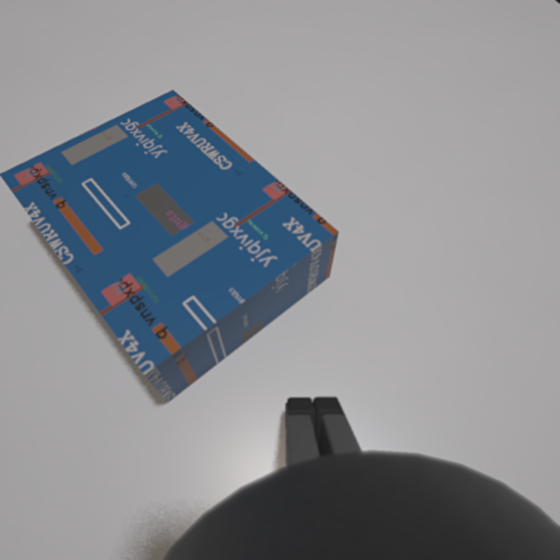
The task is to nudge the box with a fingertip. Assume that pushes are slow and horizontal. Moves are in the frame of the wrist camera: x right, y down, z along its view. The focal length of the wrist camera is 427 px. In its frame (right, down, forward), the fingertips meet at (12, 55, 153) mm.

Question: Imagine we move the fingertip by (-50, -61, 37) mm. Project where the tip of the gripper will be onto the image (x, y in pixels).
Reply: (193, 265)

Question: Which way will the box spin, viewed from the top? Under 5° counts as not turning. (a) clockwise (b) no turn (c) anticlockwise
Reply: b

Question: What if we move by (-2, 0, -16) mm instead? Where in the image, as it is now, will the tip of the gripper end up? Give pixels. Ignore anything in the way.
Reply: (308, 450)
